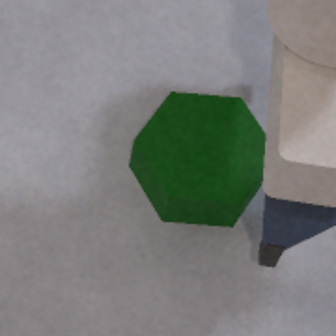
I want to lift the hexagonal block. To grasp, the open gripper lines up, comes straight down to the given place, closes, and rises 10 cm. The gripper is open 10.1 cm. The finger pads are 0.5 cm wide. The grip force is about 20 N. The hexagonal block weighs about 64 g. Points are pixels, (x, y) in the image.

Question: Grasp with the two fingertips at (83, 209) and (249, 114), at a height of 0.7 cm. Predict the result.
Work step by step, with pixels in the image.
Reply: Way in: clear.
The fingers overlap it by 1.6 cm from their tips.
Width at the pads: 5.8 cm
Once gripped, the pads press on it head-on.
Weight: about 64 g
Center of mass: (201, 159), 1.0 cm horizontally from the middle of where it's gripped
The pads can hold that.
Answer: It's held firmly, and lifts cleanly.
